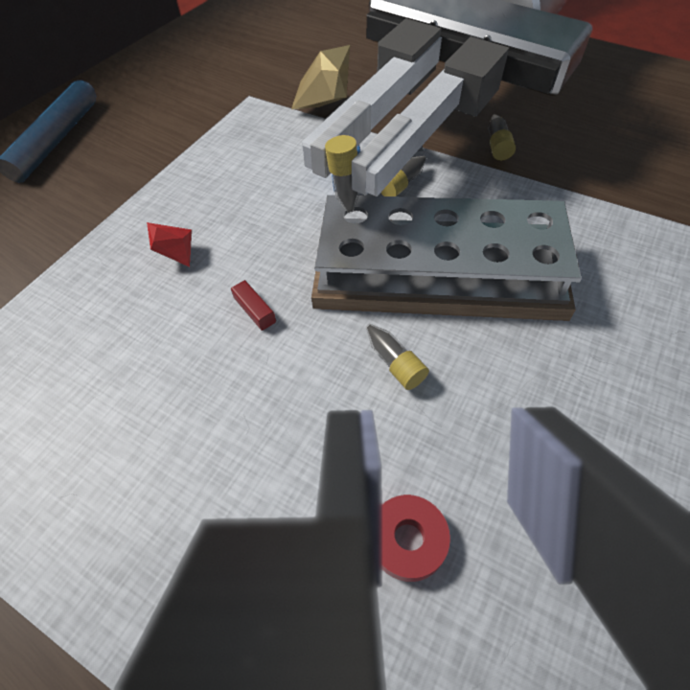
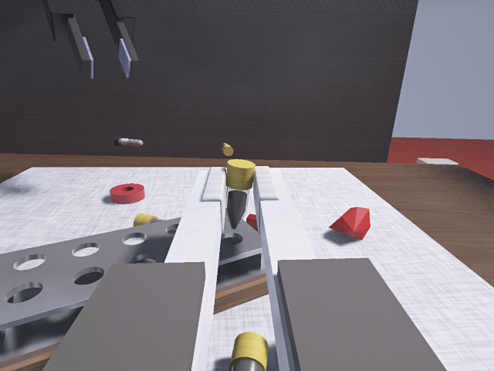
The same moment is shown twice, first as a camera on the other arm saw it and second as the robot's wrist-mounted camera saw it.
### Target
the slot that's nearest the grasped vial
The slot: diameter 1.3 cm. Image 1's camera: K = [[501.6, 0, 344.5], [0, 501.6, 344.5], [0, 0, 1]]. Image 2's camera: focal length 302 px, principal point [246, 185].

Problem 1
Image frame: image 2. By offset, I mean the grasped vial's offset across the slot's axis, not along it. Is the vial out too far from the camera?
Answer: Yes
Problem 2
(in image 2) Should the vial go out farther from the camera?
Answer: No
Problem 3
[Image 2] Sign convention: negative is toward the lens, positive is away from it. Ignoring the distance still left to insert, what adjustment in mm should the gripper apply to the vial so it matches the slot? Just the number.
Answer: -3.2
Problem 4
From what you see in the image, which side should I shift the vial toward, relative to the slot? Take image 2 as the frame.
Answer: The left
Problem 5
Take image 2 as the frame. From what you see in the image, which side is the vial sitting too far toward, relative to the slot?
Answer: The right
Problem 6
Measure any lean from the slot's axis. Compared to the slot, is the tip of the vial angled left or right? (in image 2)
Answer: Left.
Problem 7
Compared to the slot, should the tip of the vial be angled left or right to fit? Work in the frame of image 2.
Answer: Right.
